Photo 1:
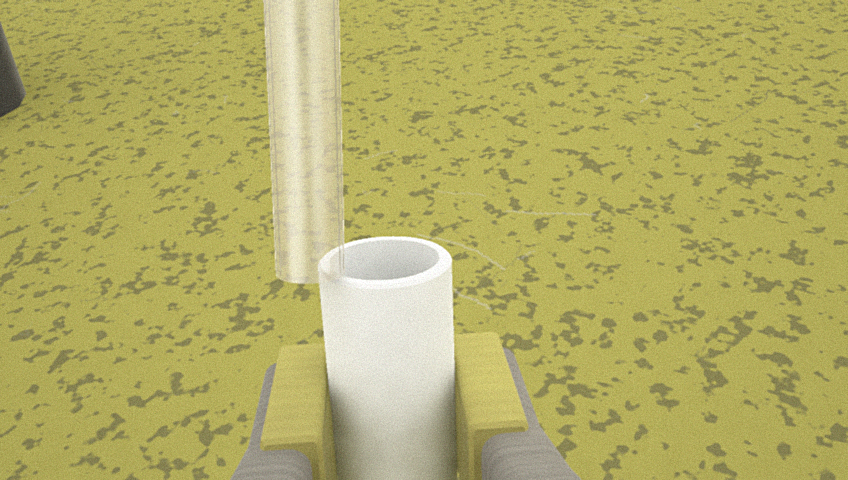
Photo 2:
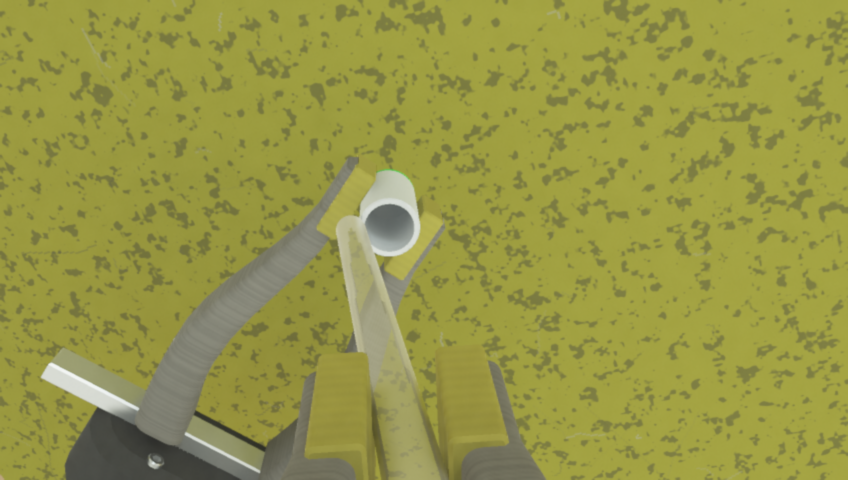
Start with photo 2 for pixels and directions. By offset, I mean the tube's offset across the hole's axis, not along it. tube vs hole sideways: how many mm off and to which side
9.9 mm, left

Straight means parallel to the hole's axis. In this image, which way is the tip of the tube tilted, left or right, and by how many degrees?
Left, 5 degrees

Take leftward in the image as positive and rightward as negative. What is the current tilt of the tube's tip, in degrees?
5°

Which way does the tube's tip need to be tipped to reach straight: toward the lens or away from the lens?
Toward the lens, by 4°.

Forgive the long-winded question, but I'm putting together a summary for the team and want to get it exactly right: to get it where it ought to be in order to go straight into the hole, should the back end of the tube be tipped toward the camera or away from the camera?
Away
